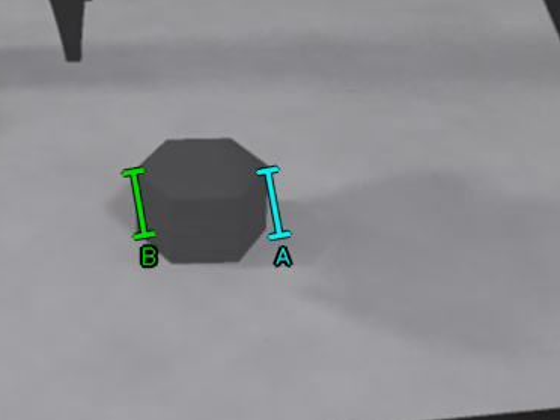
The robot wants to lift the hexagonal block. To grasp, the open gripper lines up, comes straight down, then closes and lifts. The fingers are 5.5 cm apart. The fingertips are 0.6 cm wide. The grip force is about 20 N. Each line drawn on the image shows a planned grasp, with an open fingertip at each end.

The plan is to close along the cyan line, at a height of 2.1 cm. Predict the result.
A finger catches its edge, and pushes it aside.
